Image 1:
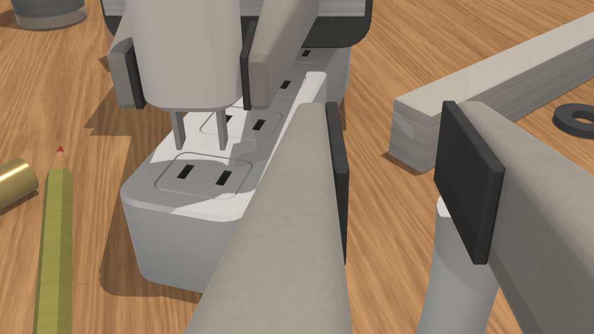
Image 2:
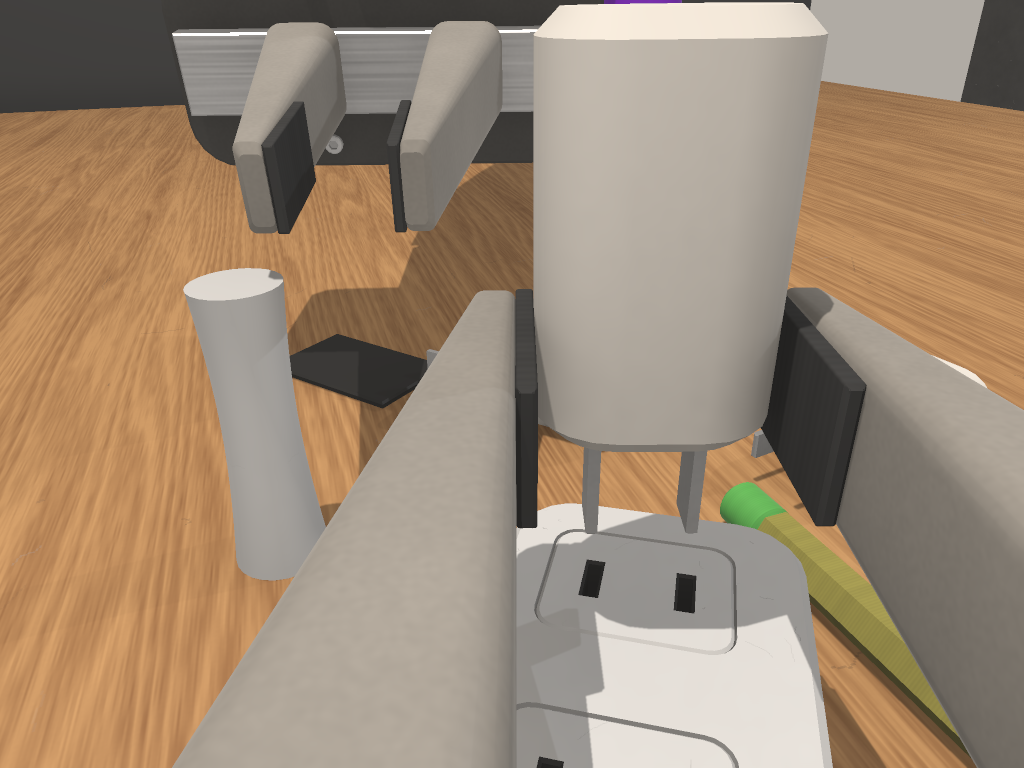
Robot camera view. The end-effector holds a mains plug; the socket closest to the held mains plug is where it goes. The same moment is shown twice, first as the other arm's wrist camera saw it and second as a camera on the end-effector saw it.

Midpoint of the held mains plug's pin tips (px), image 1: [202, 145]
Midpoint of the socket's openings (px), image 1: [204, 174]
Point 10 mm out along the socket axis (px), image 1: [200, 147]
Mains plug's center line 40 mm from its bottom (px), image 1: [184, 10]
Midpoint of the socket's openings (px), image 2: [638, 585]
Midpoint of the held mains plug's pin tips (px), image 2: [637, 520]
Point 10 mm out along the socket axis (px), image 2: [642, 526]
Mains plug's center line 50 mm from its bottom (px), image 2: [668, 121]
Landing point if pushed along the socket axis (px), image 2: [632, 584]
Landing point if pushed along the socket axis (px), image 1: [206, 175]
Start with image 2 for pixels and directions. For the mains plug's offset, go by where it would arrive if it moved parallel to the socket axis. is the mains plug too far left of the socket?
yes
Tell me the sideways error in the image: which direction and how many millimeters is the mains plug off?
Left, 0.7 mm
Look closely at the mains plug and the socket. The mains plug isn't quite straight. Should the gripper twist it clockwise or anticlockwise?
clockwise
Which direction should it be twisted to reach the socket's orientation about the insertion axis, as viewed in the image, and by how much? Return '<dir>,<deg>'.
clockwise,14
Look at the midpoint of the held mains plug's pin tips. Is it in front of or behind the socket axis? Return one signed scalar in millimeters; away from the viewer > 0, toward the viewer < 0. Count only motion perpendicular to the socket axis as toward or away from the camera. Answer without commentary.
0.1
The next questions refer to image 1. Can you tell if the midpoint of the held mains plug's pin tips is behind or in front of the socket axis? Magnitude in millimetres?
In front, 0.4 mm
